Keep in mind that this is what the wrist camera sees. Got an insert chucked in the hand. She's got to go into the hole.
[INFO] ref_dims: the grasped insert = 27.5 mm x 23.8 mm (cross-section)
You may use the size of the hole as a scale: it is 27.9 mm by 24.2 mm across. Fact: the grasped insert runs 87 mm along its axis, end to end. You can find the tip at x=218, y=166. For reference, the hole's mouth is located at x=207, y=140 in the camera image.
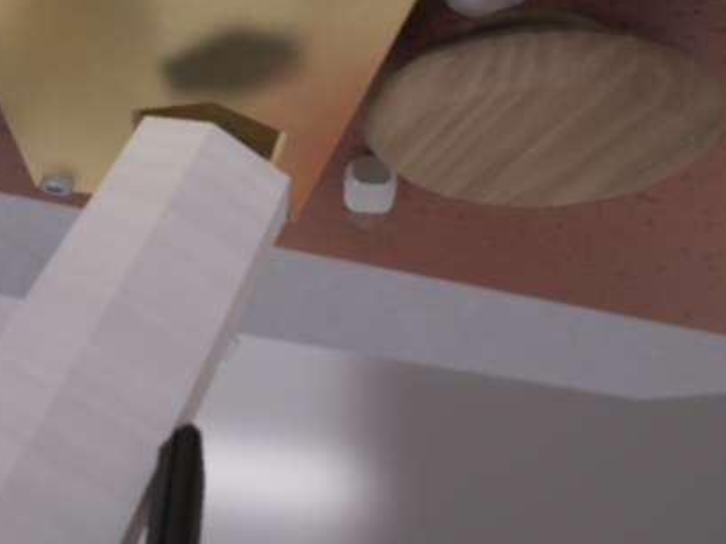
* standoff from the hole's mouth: 9.0 mm
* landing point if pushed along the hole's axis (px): x=226, y=114
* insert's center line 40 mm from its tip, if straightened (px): x=166, y=487

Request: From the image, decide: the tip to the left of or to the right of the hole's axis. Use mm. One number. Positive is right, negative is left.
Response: 2.4

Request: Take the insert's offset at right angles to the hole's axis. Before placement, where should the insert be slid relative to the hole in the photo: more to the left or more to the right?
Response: It should be slid more to the left.

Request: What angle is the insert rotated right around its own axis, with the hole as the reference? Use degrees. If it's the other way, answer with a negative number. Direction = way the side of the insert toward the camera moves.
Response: -8

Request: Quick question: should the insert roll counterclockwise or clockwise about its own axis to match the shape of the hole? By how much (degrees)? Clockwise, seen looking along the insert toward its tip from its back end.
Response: clockwise, 8 deg

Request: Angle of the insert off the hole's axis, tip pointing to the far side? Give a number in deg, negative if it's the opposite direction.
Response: 0

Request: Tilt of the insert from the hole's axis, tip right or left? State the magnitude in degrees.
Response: right, 19 deg

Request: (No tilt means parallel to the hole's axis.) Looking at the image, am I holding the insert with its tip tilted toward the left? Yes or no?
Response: No

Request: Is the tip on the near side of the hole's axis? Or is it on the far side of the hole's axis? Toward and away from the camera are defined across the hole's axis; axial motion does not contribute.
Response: near side
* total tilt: 19 deg
